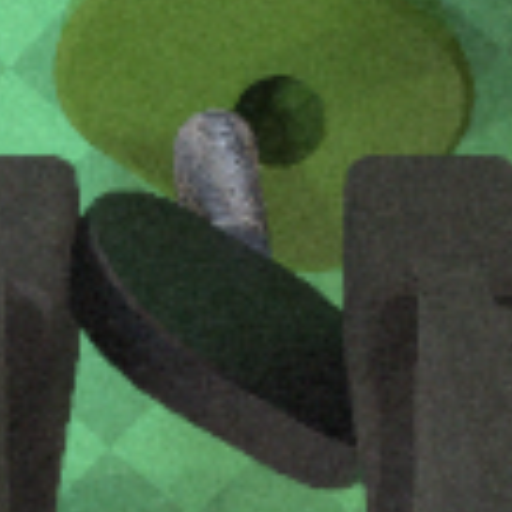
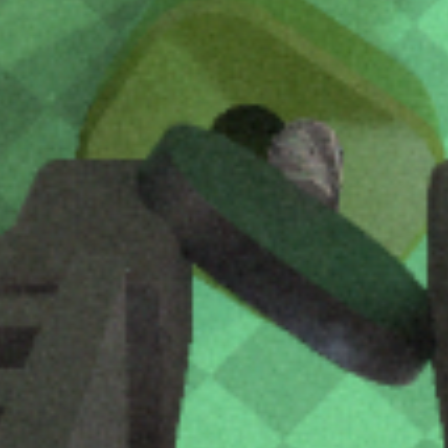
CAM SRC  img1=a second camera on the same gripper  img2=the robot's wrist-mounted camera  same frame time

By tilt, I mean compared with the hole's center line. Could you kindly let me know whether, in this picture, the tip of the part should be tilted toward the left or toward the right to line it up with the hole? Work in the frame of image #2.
The tip should be tilted toward the left.
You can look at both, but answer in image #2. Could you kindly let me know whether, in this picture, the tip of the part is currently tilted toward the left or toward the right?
The tip is tilted toward the right.
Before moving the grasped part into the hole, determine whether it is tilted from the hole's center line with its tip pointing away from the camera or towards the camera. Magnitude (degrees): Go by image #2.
6° away
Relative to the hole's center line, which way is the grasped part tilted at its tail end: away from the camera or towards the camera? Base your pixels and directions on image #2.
Towards
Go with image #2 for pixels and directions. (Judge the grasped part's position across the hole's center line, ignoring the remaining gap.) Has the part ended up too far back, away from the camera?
No
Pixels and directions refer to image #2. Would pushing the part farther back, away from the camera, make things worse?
No
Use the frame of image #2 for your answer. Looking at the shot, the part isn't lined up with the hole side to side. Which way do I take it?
Left
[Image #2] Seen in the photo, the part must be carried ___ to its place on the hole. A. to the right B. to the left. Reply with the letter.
B
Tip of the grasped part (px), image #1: (214,144)
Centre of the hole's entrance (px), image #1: (279,121)
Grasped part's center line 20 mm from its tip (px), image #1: (230,303)
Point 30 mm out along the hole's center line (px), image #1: (300,316)
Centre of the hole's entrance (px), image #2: (248,144)
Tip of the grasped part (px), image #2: (306,153)
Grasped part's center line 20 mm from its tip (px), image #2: (293,236)
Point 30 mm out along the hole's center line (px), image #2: (230,323)
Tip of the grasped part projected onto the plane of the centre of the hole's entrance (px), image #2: (306,138)
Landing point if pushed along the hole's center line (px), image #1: (214,128)
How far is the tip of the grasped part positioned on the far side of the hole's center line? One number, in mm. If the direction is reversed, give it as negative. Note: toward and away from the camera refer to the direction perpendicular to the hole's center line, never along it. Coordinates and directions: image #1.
0
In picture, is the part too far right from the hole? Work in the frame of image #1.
No
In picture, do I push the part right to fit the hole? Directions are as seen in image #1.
Yes
